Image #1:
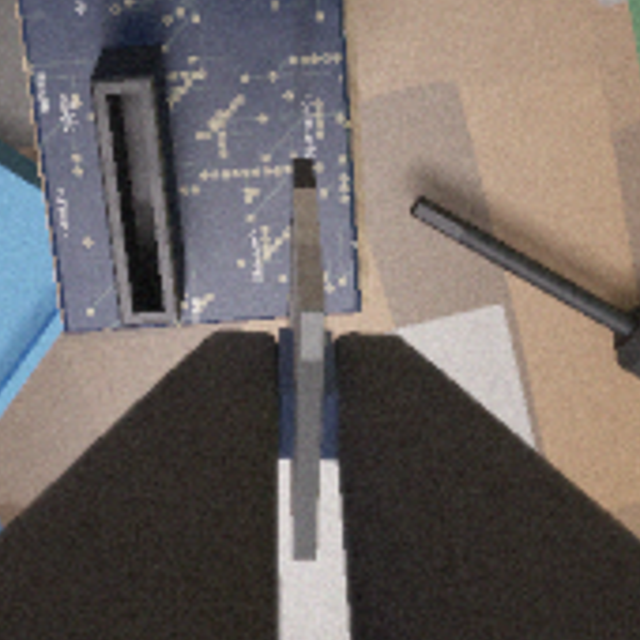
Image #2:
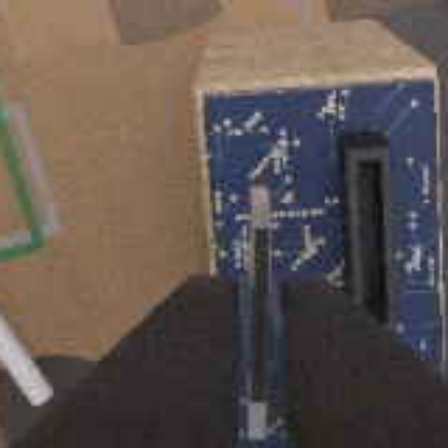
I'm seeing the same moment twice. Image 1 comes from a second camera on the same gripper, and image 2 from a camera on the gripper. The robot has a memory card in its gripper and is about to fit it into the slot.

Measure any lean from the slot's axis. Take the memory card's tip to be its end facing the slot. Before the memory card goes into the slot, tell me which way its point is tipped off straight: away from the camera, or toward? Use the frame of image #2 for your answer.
Away

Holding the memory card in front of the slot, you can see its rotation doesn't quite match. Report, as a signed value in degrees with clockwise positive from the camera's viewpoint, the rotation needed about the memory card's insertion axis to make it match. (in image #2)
-5 degrees

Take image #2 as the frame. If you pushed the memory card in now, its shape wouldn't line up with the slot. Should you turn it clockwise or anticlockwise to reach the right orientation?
Turn it anticlockwise.

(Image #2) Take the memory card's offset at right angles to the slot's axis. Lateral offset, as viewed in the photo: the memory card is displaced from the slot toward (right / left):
Left

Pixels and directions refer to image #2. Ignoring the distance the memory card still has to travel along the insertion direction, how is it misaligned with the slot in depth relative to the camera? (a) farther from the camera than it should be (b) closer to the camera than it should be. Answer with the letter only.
b

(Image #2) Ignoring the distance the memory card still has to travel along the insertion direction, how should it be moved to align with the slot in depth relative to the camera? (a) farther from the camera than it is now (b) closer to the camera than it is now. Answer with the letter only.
a
